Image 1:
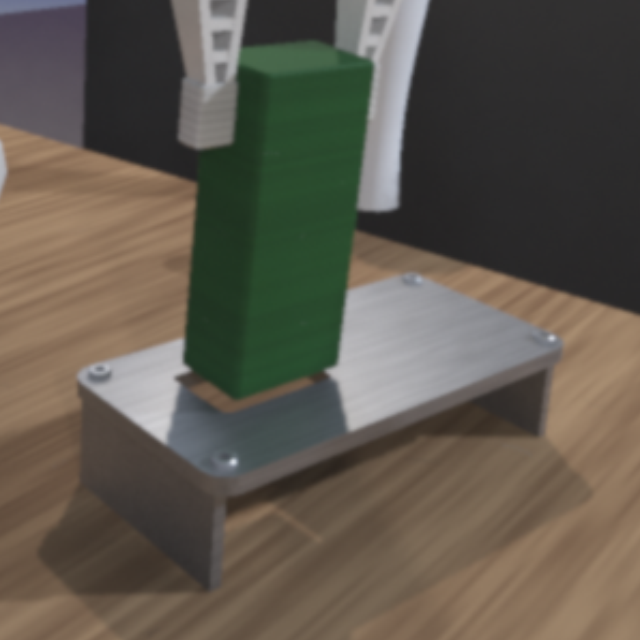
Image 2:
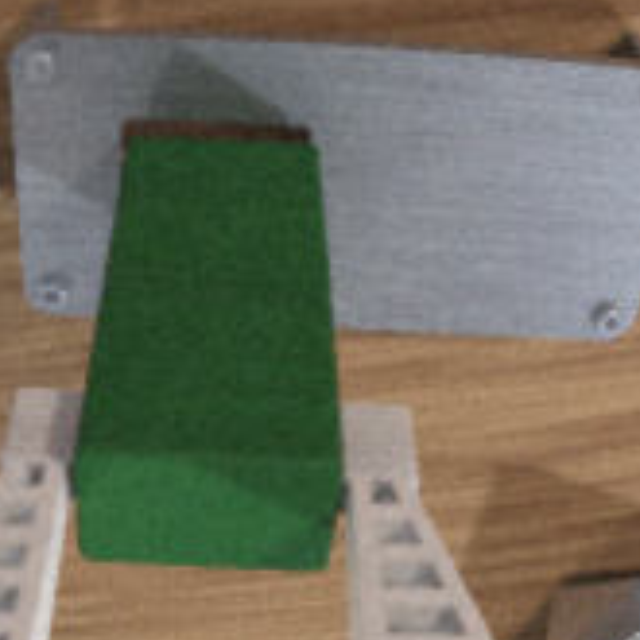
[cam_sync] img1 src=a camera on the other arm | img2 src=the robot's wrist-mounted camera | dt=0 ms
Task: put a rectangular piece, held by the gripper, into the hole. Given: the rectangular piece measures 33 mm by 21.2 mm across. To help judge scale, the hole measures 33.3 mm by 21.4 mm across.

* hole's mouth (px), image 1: (252, 376)
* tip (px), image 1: (260, 365)
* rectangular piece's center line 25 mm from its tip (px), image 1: (270, 268)
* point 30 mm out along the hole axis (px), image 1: (260, 259)
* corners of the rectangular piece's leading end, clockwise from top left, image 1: (182, 364), (283, 332), (337, 366), (235, 401)
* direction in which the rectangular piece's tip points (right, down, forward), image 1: [-0.09, 0.96, 0.28]
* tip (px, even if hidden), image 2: (221, 190)
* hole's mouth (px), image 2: (214, 176)
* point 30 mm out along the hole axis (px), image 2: (209, 268)
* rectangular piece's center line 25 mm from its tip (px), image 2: (217, 274)
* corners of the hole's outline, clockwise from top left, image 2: (119, 118), (312, 126), (303, 231), (120, 223)
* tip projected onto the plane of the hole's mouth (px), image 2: (221, 181)
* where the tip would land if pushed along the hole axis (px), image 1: (260, 377)
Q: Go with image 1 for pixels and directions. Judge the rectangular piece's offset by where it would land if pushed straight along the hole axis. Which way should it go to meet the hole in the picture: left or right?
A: Left
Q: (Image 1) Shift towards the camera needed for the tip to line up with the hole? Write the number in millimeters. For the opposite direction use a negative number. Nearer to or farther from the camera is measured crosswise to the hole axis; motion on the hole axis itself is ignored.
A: 0
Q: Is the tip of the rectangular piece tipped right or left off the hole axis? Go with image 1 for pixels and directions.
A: left
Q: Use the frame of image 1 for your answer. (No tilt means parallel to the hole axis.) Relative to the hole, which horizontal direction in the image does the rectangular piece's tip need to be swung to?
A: Right
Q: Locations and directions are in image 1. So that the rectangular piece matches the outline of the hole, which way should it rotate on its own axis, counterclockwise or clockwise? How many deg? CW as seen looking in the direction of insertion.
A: 0°
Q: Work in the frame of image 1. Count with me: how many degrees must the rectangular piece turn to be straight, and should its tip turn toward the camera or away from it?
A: 2 degrees, toward the camera.
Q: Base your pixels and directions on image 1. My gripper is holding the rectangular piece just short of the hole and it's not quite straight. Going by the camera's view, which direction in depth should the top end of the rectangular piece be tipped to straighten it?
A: Away from the camera
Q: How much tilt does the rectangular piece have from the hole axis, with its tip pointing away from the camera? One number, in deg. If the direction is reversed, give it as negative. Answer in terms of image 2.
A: -3
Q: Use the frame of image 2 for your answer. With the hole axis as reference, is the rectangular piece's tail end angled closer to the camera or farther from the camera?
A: farther
